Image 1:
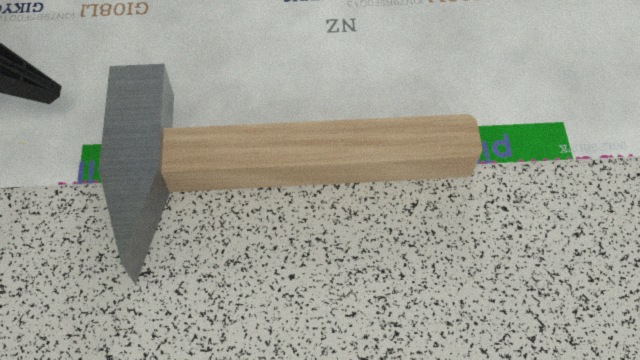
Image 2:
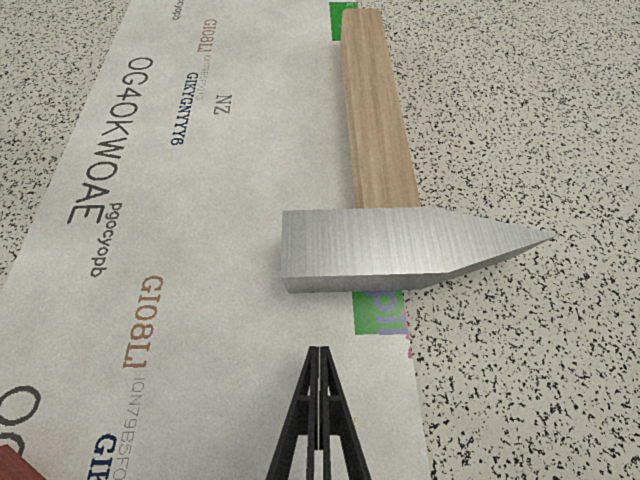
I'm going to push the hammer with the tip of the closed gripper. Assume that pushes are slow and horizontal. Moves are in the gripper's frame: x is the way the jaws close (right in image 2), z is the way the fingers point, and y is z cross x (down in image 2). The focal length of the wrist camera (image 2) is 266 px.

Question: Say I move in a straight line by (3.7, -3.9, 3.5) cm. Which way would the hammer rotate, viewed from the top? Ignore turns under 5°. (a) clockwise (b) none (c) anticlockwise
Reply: b

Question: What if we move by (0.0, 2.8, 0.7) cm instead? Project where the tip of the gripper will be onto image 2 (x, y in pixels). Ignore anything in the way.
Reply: (318, 396)

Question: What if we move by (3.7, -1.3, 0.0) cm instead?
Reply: (420, 329)

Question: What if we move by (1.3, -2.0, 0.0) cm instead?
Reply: (356, 312)
